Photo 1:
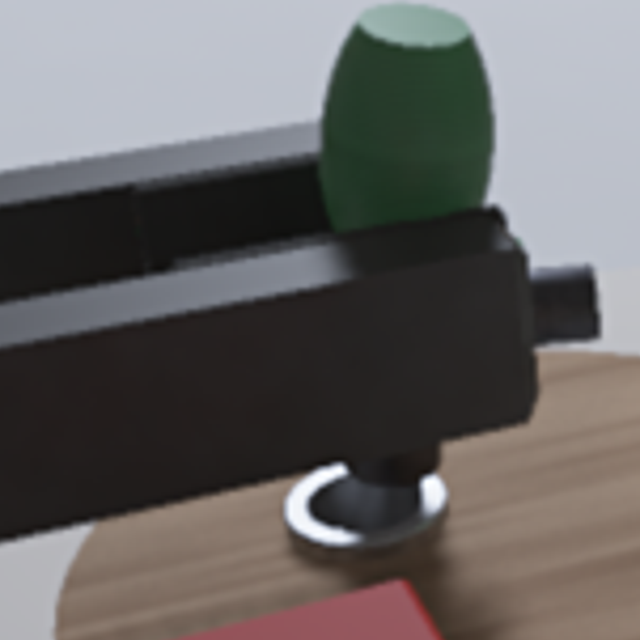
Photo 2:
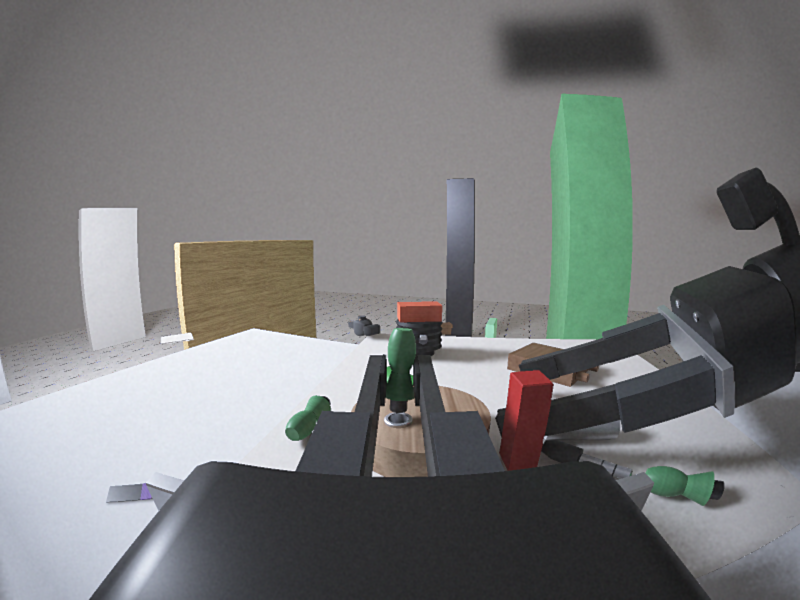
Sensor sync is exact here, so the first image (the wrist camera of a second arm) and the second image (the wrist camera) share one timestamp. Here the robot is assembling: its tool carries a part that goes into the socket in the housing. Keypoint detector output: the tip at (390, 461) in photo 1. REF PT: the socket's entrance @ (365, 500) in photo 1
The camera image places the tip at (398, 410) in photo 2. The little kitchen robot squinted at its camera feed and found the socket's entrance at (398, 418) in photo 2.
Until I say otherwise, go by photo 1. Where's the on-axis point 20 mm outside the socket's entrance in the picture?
(340, 309)
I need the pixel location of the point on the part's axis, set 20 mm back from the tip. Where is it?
(401, 269)
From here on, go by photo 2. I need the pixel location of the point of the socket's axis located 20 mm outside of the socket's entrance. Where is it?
(398, 383)
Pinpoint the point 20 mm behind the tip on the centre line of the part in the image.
(400, 373)
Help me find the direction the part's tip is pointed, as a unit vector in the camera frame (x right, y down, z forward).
[-0.05, 1.00, 0.03]
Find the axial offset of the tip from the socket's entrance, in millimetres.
3.4
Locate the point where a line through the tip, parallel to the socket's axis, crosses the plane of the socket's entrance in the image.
(398, 415)
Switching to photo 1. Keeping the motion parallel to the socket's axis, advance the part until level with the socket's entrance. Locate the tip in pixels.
(394, 492)
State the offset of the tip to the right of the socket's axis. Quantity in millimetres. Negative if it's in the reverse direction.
2.6
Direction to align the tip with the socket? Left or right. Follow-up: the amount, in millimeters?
2.6 mm left
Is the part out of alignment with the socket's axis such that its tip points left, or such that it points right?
left
